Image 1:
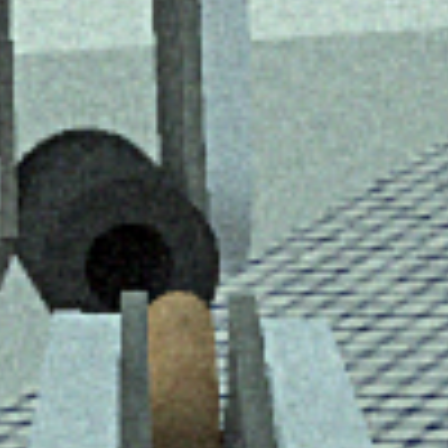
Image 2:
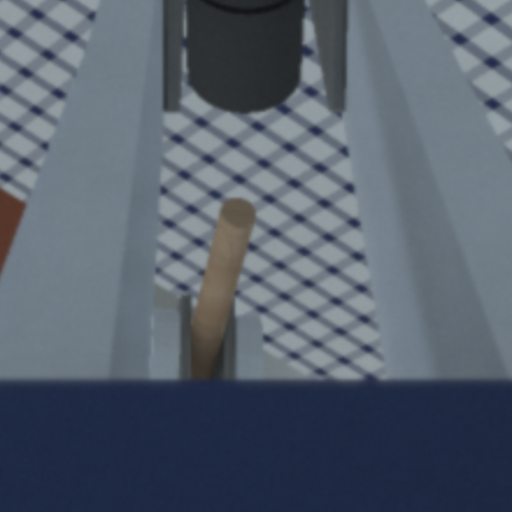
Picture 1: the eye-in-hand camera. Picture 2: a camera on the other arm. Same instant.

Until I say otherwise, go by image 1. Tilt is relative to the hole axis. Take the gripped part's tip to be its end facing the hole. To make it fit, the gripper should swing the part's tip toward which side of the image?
Left

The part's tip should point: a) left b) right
a

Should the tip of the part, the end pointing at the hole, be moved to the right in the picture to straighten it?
No

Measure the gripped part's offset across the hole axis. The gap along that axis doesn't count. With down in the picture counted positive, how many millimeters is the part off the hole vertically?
-0.7 mm

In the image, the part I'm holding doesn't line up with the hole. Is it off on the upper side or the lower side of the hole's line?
upper

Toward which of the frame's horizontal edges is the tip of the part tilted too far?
Toward the top edge

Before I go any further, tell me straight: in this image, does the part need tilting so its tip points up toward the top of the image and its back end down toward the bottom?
No
